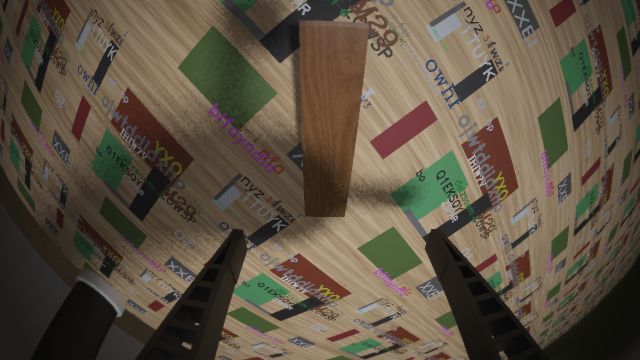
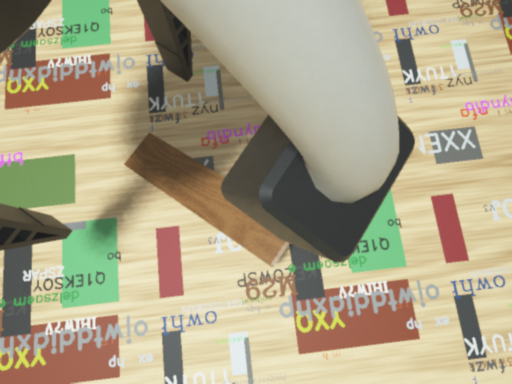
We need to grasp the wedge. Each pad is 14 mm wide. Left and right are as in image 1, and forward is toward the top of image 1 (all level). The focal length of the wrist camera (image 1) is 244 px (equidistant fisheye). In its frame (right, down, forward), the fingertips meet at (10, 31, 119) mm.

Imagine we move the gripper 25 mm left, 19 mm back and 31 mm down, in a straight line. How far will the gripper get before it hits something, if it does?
All the way

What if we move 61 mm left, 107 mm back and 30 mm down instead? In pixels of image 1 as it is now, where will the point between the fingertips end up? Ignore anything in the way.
(263, 303)

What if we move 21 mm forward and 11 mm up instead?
(343, 223)
